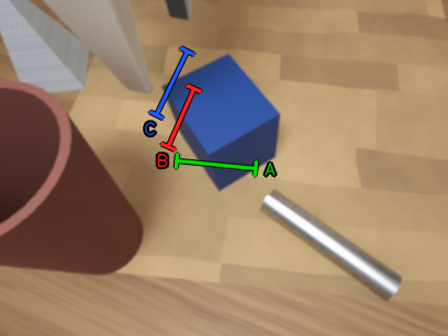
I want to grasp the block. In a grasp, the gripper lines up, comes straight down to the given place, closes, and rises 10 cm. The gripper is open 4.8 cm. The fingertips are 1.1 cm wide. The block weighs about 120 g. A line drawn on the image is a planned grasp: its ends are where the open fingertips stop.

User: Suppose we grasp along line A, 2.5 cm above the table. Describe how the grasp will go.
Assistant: It slips out as the fingers close.
